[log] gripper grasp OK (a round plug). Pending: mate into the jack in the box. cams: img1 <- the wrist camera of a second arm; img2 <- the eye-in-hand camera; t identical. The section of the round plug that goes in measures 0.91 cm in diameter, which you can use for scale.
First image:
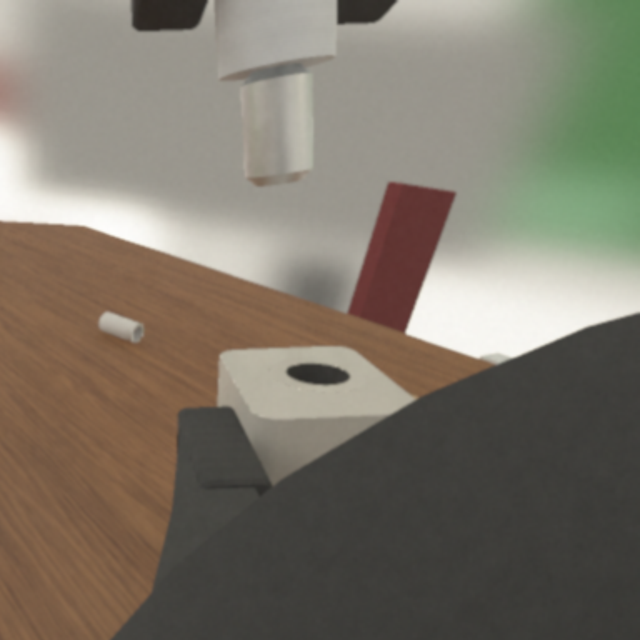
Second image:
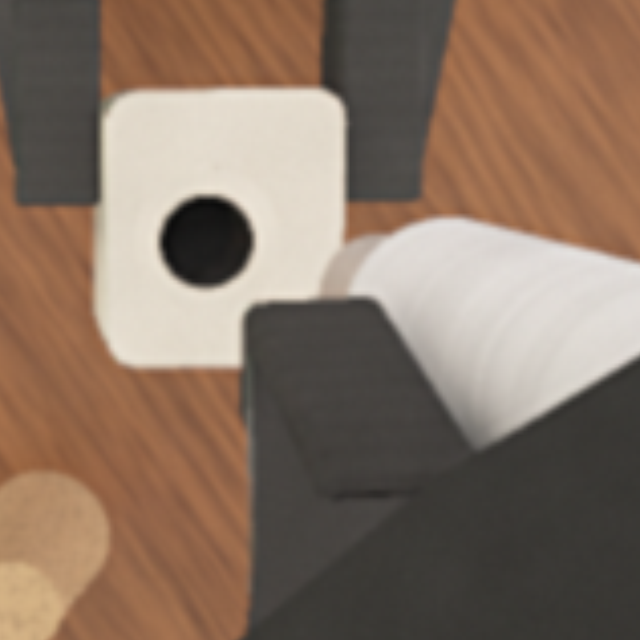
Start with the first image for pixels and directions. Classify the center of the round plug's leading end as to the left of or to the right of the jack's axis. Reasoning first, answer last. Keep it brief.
Tip at [278, 182], jack at [317, 373]
Gap along the axis ≈ 28.8 mm
Pushed straight in, it lands at [262, 374]
Its miss has a component of 54.5 px to the left
Scale that way ≈ 6.54 px/mm
Offset = 54.5 / 6.54 = 8.3 mm
Answer: left
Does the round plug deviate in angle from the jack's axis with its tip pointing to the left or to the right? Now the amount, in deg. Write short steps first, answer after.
Tip at [278, 182]
10 mm back along its center line: [276, 103]
If it were straight, that would be at [285, 102]
The difference has a component of 8.8 px to the left
At about 7.86 px/mm, that's 8.8 / 7.86 = 1.1 mm
Its tail end leans asin(1.1 / 10) = 6° that way, so its tip points to the right
Answer: right, 6°
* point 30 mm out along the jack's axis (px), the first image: [343, 171]
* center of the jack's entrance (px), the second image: [206, 241]
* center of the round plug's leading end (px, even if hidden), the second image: [368, 288]
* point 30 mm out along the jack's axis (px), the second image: [263, 283]
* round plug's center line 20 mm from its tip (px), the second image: [483, 339]
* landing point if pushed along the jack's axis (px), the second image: [291, 247]
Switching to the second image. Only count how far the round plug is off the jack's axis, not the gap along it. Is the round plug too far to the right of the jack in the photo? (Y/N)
Y
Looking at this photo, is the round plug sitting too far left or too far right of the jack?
It's sitting too far right.
